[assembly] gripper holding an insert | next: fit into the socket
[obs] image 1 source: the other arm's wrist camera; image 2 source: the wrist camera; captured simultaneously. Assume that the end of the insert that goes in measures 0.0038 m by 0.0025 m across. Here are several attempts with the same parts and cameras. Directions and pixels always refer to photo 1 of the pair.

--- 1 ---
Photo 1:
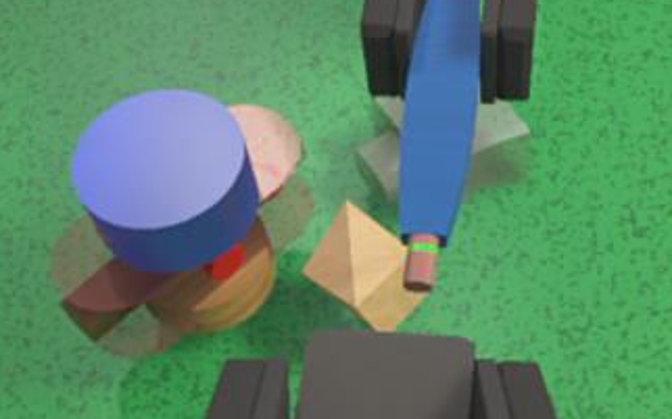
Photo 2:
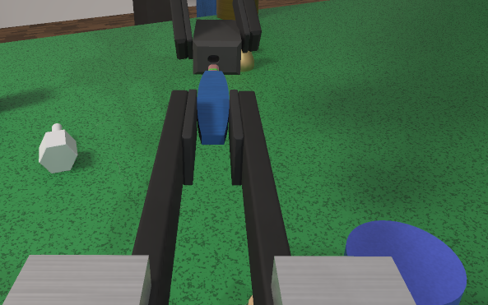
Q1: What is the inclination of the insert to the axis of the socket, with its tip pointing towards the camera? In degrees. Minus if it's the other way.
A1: 0
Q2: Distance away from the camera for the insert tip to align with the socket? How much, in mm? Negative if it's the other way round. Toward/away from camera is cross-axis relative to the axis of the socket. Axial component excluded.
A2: 0.0
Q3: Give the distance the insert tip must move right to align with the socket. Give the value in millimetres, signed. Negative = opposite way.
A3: 0.0
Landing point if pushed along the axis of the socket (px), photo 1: [408, 354]
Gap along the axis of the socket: 9.4 mm

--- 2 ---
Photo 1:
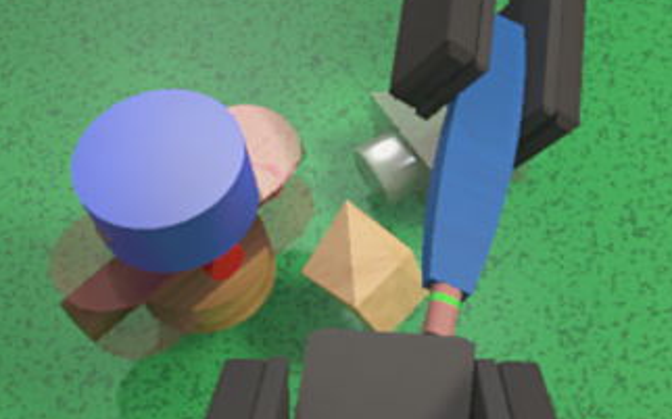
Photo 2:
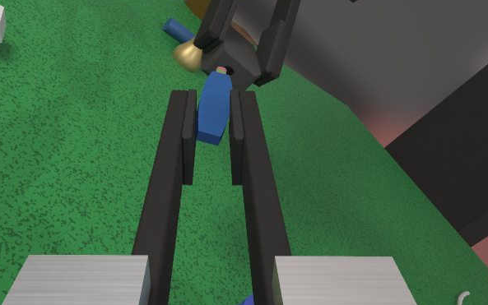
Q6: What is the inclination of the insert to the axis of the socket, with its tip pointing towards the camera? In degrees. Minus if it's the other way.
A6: 0
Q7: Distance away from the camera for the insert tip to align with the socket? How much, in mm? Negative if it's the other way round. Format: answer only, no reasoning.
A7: -0.3
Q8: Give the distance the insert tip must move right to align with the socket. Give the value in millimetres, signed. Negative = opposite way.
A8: -3.0
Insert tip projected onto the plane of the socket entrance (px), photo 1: [434, 359]
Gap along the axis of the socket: 2.7 mm

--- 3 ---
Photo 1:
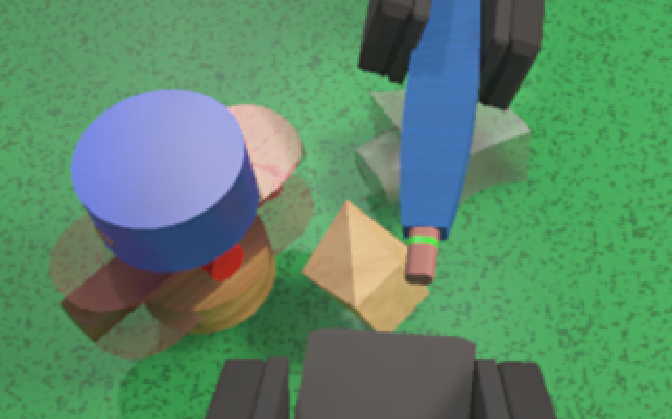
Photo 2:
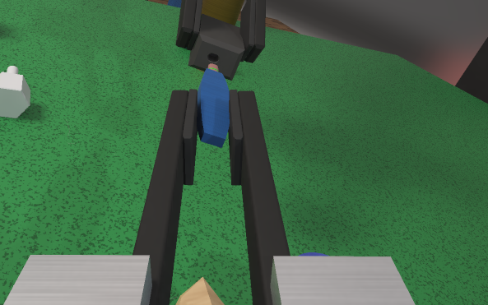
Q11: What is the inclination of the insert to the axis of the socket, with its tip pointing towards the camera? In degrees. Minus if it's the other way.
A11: 0
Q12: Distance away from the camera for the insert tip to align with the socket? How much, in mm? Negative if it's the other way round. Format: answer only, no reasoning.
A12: 0.0
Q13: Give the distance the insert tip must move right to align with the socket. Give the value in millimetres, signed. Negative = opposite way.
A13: 0.0
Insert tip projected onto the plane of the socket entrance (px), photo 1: [408, 354]
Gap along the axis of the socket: 10.5 mm

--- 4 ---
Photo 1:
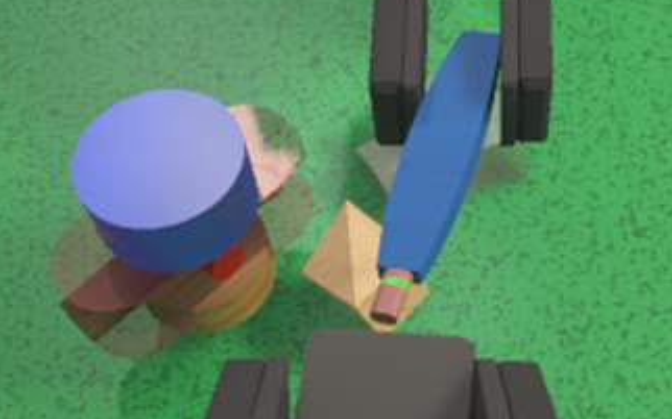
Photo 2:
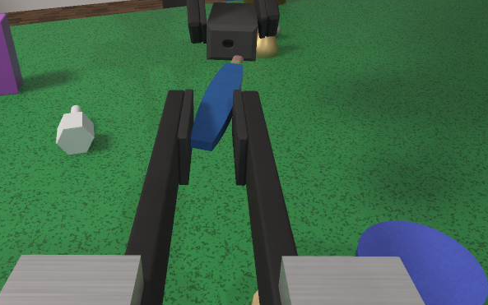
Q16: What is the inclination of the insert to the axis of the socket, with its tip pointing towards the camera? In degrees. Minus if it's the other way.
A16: 3
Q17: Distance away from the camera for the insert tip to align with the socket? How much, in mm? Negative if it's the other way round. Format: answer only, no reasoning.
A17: -3.6
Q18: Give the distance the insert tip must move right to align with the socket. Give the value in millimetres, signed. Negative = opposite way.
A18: 3.6
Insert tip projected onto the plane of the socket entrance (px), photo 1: [376, 364]
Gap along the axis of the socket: 6.6 mm
